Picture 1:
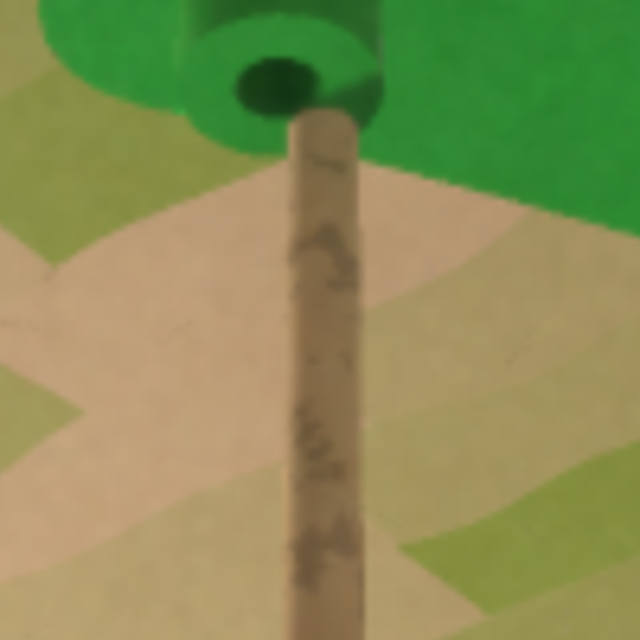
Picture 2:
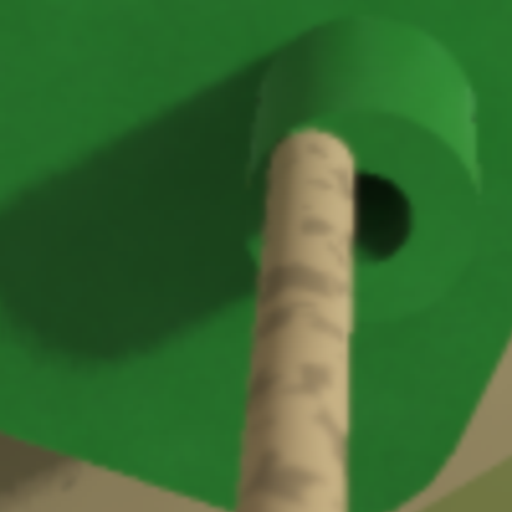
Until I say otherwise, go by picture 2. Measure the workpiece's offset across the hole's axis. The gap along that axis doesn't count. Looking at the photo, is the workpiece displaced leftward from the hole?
Yes

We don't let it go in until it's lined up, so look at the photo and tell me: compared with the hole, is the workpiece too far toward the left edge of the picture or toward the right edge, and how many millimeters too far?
Toward the left edge, 3 mm

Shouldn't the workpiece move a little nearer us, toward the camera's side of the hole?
No

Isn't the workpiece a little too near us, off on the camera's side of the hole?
Yes

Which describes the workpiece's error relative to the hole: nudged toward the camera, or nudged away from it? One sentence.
It's nudged toward the camera.
